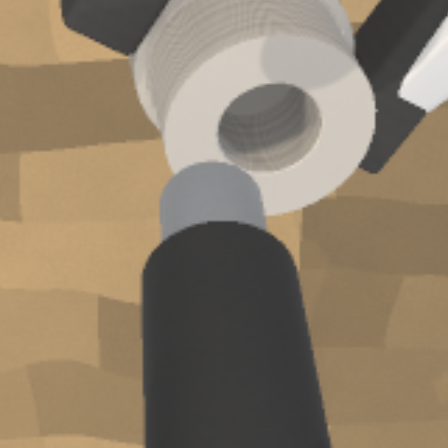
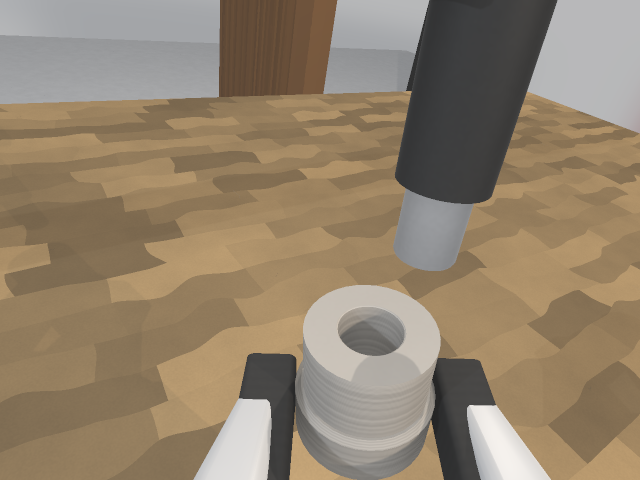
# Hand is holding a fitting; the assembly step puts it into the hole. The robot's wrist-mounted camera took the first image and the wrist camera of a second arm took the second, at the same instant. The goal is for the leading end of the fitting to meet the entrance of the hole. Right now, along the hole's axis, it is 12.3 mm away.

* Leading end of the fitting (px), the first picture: (210, 201)
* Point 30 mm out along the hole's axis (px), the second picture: (392, 153)
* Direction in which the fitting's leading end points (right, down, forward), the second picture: [-0.10, 0.85, 0.51]
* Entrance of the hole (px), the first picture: (270, 130)
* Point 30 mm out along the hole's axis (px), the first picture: (346, 324)

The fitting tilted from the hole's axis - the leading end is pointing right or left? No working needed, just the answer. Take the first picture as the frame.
Right
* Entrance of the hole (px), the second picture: (371, 328)
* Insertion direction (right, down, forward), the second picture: [-0.02, 0.83, 0.56]
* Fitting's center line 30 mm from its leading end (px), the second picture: (481, 38)
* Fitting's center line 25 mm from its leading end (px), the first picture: (231, 395)
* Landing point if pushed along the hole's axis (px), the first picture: (190, 131)
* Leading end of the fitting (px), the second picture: (423, 254)
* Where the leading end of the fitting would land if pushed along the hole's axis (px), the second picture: (412, 312)

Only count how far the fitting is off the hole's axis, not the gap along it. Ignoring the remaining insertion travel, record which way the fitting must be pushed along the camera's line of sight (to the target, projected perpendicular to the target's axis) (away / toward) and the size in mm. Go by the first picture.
Away, 3 mm

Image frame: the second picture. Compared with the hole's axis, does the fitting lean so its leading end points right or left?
Left

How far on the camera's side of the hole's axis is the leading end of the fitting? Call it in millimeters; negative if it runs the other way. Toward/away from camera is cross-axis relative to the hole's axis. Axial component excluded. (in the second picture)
-5

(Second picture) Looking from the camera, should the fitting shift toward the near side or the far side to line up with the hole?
Near side
